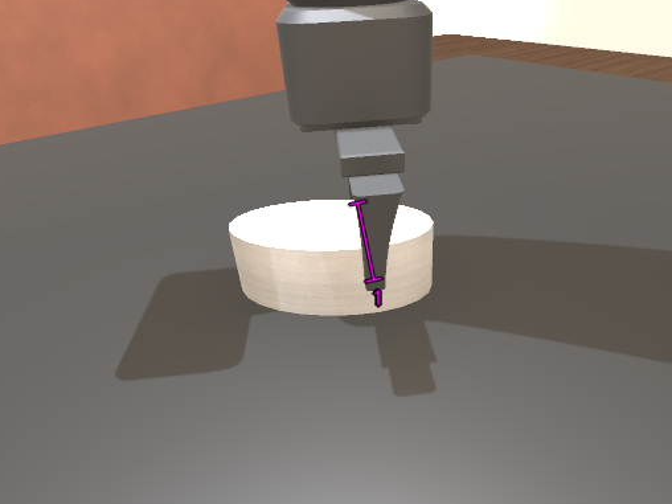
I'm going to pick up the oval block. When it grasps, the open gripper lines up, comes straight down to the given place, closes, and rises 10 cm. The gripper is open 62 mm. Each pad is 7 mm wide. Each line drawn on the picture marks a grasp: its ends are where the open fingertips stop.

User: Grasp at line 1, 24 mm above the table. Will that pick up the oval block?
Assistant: Yes
